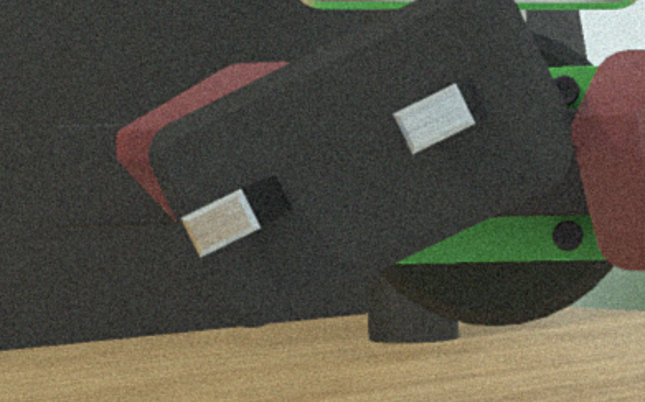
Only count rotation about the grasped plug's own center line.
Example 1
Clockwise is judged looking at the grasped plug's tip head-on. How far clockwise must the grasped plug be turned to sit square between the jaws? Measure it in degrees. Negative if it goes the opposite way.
24
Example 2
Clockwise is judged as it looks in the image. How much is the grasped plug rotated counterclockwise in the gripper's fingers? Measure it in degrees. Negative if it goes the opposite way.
24
